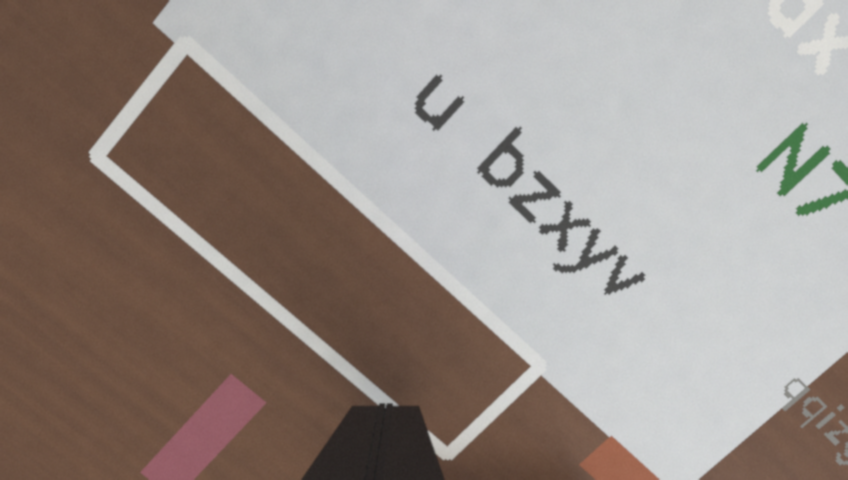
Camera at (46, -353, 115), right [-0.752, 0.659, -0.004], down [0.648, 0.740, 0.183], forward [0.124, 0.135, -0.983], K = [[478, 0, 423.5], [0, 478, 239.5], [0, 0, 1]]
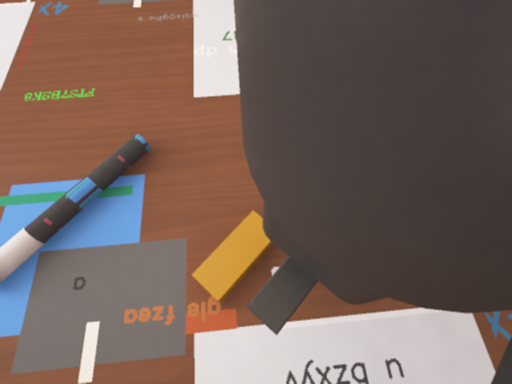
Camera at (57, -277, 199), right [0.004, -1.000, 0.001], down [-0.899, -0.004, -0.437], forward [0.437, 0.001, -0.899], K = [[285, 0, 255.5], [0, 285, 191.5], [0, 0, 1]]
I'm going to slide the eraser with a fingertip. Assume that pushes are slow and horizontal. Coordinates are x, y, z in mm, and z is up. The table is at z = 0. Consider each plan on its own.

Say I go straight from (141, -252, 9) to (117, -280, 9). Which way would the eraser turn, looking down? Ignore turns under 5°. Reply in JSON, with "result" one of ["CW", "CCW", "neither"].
{"result": "CW"}

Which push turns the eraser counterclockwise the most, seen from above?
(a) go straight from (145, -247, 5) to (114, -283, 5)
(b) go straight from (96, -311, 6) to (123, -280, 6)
(b)
